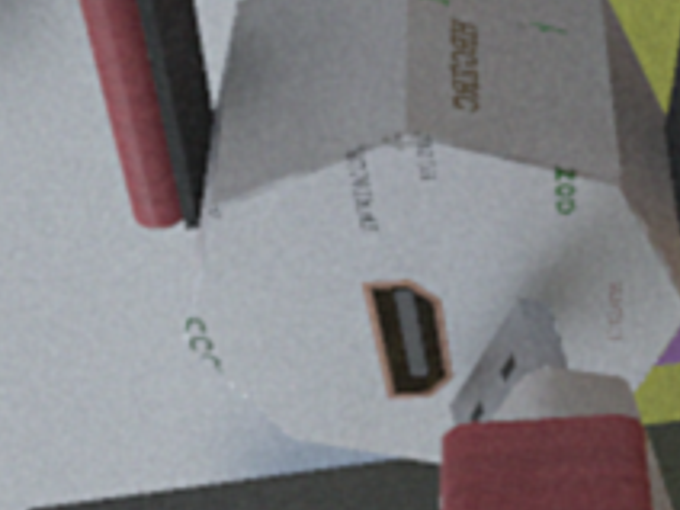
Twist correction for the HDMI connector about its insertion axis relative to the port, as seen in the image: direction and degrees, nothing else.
counterclockwise 29°
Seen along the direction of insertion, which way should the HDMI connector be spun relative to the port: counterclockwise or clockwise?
It should be spun counterclockwise.
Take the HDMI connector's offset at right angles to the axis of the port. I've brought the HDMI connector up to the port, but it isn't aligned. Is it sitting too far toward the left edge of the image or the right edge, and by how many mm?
The right edge, 7.8 mm
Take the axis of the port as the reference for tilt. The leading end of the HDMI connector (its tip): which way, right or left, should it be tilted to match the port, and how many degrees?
Right, 10°
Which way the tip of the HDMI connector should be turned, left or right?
It should be turned to the right.
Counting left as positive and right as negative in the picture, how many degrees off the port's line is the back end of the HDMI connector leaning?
-10°
